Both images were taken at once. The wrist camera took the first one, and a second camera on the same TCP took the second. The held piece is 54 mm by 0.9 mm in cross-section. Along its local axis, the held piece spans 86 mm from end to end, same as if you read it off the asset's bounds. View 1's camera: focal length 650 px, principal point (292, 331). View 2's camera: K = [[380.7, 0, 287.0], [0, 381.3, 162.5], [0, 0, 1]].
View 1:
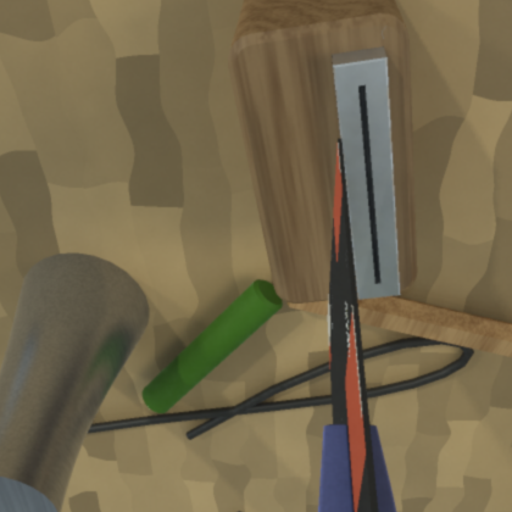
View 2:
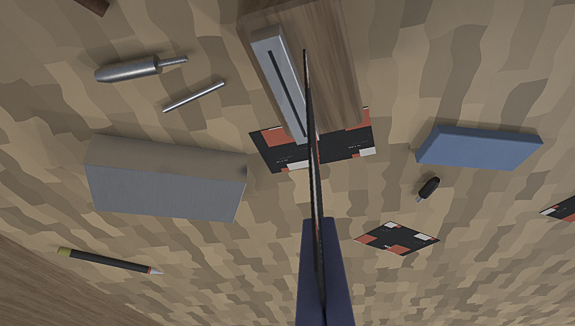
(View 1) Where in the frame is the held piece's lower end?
(333, 238)

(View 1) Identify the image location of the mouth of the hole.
(370, 195)

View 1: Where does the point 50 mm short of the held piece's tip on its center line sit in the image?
(345, 408)

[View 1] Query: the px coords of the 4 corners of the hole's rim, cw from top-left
(358, 89), (365, 88), (380, 281), (374, 281)

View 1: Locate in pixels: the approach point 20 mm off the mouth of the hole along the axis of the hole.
(377, 238)

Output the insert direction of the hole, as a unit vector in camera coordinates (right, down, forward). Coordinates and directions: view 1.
[0.01, -0.64, 0.77]

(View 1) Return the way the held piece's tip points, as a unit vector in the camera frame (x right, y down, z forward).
[0.00, -0.73, 0.68]

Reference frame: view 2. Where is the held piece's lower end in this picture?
(311, 107)

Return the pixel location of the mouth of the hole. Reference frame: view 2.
(289, 99)

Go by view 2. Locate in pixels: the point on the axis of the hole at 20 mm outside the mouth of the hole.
(291, 133)

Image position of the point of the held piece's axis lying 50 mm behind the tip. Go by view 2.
(318, 206)

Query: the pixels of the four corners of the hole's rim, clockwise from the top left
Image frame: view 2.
(267, 52), (271, 51), (306, 135), (303, 136)

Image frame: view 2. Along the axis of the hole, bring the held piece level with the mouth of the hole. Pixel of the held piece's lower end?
(309, 87)

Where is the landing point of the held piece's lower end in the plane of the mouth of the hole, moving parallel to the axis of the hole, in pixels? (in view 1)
(332, 213)

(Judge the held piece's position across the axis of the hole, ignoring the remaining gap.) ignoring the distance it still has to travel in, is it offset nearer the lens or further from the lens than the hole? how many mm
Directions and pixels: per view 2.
nearer the lens, 6.0 mm

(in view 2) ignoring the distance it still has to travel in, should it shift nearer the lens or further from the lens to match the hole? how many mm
further from the lens, 6.0 mm

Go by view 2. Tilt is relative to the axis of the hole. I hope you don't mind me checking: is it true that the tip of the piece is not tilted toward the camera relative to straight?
Yes

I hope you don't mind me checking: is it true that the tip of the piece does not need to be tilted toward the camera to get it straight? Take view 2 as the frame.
No

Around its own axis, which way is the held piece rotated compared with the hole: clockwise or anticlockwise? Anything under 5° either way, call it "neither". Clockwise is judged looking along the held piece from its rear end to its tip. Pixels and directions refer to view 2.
clockwise

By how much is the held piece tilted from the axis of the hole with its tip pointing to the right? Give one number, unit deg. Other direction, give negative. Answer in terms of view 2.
1

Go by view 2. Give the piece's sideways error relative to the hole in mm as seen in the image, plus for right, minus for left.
+9.0 mm

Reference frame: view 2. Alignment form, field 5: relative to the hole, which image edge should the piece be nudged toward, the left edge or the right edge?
Left edge
